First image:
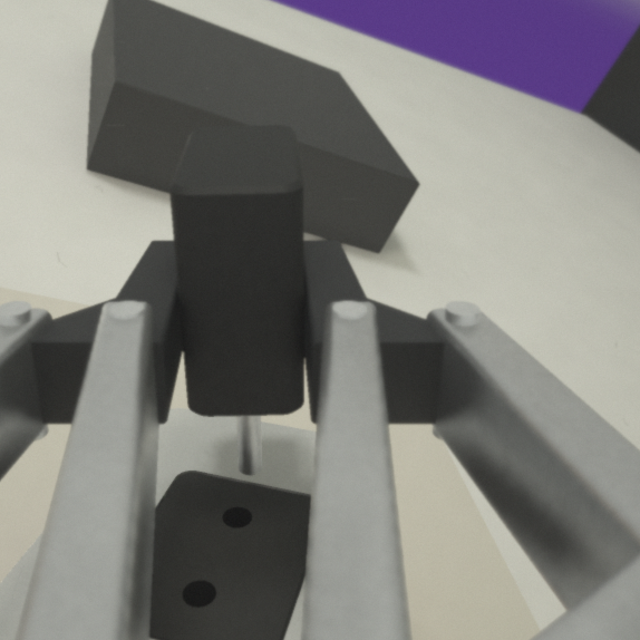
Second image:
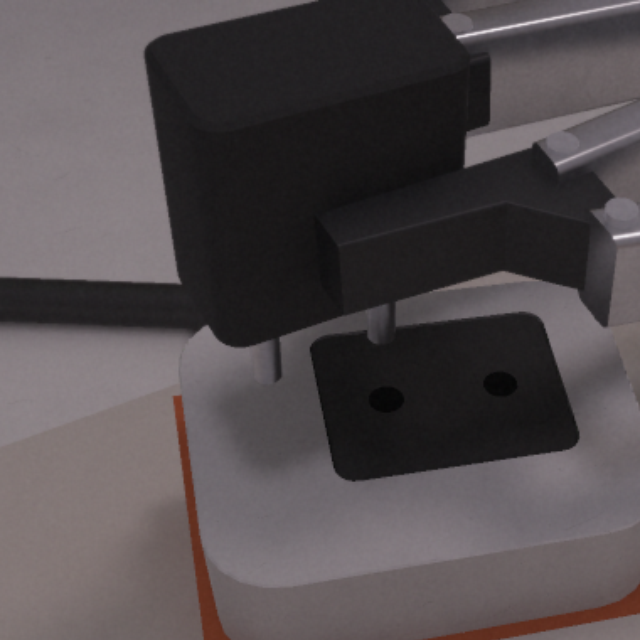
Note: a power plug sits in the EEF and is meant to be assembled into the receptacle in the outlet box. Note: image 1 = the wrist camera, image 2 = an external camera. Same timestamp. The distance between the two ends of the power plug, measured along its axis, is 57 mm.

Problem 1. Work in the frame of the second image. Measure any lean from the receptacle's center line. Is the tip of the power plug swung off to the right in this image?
No.
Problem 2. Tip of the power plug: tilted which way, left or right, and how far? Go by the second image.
2° to the left
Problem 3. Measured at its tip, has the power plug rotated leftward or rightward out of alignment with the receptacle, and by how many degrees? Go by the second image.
Leftward, 2°
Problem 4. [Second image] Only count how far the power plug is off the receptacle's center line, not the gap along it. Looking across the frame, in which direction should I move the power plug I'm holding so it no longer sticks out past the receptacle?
To the right.
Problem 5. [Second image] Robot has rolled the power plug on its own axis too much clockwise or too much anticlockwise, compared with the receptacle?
anticlockwise
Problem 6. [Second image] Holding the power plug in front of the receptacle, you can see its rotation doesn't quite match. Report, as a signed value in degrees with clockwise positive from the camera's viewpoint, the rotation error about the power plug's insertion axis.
-17 degrees
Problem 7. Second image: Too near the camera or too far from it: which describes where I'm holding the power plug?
Too near the camera.
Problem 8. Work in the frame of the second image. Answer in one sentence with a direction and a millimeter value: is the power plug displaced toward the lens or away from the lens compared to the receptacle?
It is displaced 2.6 mm toward the lens.
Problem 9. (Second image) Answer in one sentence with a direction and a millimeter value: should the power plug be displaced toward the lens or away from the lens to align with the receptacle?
It should be displaced 2.6 mm away from the lens.
